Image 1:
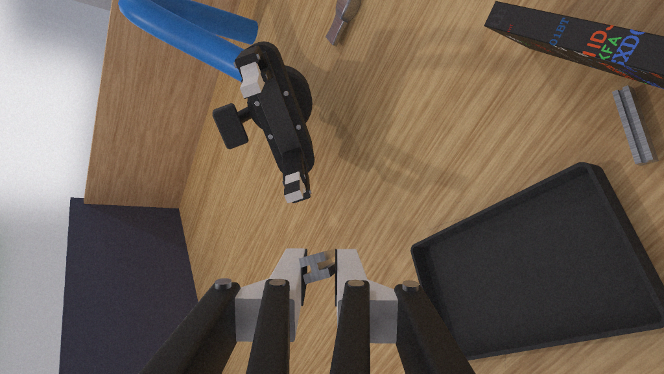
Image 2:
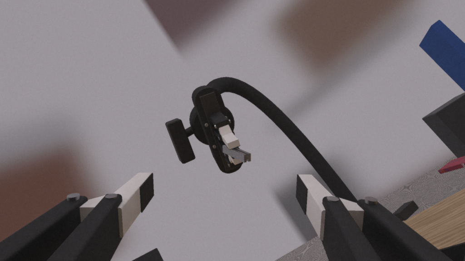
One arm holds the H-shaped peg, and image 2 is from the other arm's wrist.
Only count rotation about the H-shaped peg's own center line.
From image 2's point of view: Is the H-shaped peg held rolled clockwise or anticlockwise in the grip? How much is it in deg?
clockwise, 16°
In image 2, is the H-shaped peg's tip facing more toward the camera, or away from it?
toward
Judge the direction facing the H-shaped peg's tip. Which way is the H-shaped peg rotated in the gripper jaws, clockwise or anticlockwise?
clockwise
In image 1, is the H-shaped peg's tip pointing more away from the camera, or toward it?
away
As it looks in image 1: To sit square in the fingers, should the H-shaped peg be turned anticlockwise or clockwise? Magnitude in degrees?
clockwise, 16°
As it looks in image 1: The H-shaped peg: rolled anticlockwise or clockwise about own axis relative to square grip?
anticlockwise
